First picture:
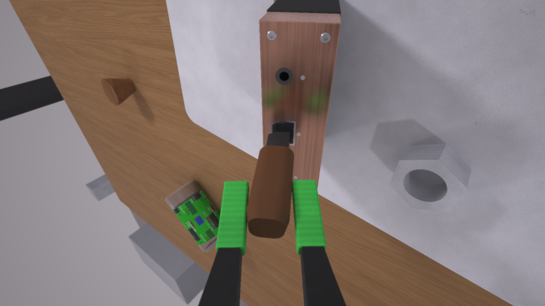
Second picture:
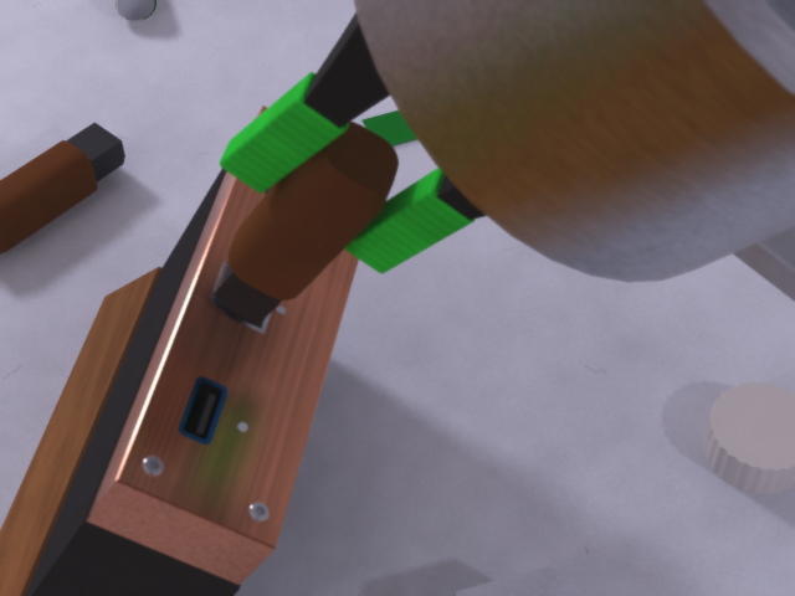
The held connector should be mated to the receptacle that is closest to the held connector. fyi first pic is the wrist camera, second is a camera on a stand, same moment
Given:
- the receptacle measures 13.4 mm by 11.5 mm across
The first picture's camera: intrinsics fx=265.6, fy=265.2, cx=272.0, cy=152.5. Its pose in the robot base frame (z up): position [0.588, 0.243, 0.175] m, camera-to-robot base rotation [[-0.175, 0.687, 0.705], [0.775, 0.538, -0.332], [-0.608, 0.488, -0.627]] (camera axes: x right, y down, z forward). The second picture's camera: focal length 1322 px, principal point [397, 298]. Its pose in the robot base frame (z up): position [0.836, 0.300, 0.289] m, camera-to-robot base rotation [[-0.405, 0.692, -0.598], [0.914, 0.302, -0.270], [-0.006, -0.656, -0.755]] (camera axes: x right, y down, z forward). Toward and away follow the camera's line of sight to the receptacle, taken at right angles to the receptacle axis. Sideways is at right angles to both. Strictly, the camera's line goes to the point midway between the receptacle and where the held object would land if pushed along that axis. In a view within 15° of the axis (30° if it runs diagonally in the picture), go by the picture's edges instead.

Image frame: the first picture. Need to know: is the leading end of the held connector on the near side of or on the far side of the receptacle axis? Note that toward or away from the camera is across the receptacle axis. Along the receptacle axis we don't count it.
far side

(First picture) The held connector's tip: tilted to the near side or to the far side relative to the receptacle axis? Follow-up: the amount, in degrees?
near side, 3°

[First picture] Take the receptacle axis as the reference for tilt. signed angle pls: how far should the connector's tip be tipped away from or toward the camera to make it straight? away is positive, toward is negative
+3°

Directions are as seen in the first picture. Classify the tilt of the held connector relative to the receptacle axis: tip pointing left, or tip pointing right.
left

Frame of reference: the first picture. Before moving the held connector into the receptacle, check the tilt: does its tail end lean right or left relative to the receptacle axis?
right

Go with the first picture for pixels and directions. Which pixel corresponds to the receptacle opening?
[282, 132]

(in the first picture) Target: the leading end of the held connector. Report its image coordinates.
[279, 141]

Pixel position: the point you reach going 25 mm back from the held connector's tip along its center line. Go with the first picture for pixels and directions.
[274, 175]

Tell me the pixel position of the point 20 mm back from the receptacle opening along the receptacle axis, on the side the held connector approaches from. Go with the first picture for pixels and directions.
[276, 155]

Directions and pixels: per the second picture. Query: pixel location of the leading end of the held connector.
[243, 289]

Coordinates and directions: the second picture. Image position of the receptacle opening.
[245, 293]

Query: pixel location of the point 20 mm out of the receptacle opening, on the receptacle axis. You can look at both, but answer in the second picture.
[281, 242]

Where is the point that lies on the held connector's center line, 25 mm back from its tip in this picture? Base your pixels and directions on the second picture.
[294, 232]

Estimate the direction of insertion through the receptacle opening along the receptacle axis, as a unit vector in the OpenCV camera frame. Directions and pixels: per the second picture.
[-0.45, 0.52, 0.73]

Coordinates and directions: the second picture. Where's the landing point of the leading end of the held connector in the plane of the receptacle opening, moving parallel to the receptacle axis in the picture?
[235, 300]

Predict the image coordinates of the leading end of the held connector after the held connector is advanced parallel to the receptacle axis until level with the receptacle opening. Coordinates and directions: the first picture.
[280, 136]

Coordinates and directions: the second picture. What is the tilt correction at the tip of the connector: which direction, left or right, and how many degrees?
Right, 4°

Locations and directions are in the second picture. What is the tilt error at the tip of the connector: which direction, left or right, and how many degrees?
Left, 4°
